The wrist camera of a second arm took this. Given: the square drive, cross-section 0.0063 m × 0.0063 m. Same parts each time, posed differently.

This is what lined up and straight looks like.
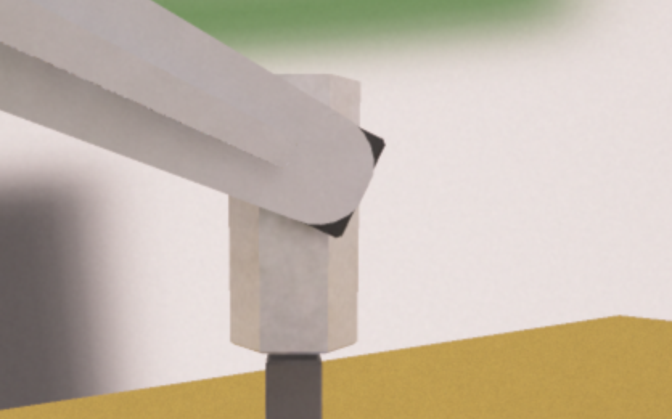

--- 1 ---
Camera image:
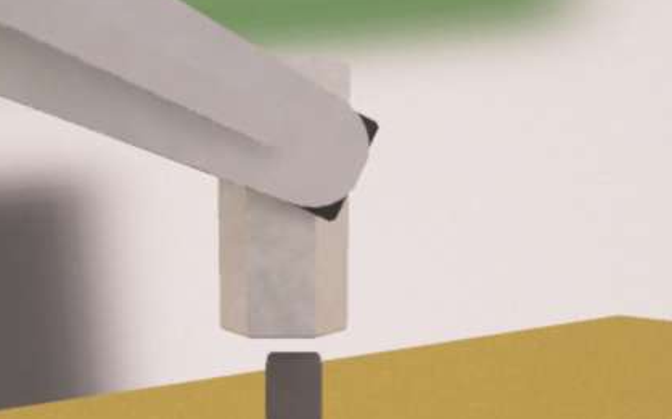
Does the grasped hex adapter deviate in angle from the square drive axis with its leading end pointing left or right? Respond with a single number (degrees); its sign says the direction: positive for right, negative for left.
0.0

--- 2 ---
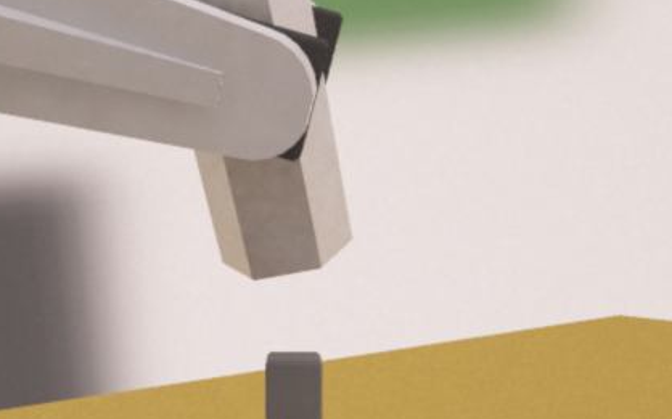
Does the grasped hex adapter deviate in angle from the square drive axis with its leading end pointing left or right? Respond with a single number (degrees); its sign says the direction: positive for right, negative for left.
11.3

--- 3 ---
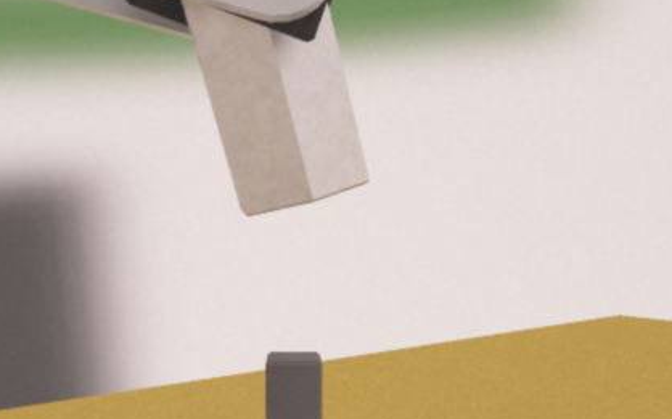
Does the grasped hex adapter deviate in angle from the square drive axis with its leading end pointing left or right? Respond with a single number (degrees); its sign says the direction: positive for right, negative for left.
14.9

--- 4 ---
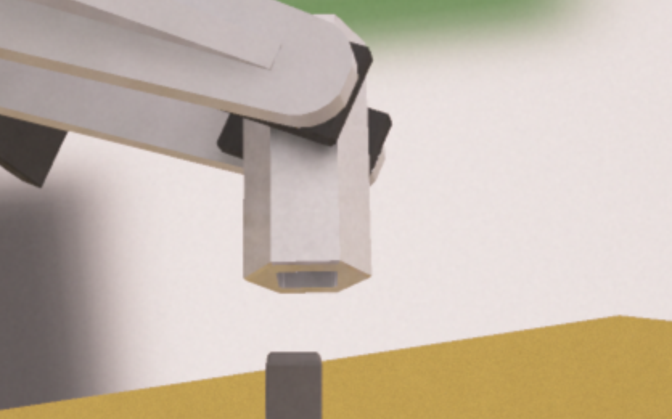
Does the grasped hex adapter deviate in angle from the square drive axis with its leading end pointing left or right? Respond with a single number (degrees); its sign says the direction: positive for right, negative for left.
0.7

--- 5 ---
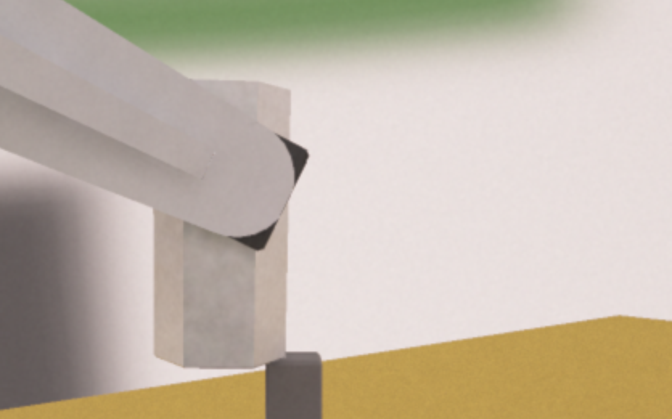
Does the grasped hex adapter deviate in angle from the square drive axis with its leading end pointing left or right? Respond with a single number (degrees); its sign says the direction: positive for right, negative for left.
-1.2

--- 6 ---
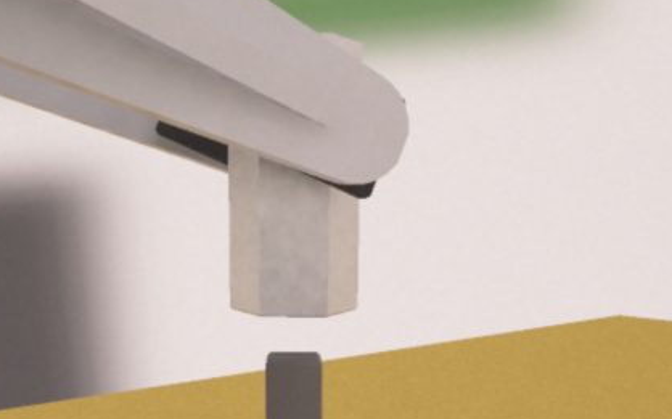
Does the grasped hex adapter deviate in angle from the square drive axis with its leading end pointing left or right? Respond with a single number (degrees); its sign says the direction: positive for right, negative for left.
-0.2

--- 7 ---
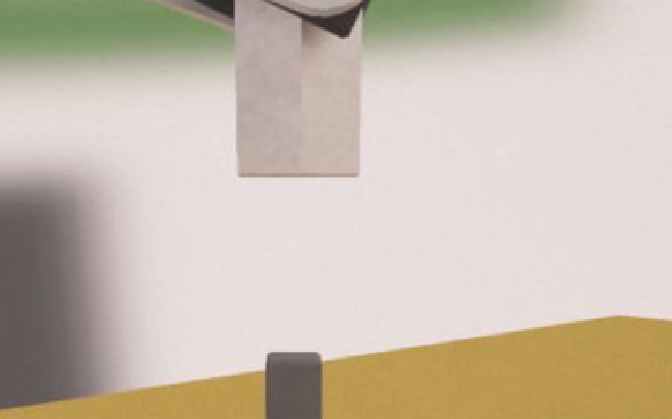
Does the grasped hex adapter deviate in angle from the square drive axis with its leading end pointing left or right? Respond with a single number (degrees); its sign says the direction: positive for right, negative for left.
0.0
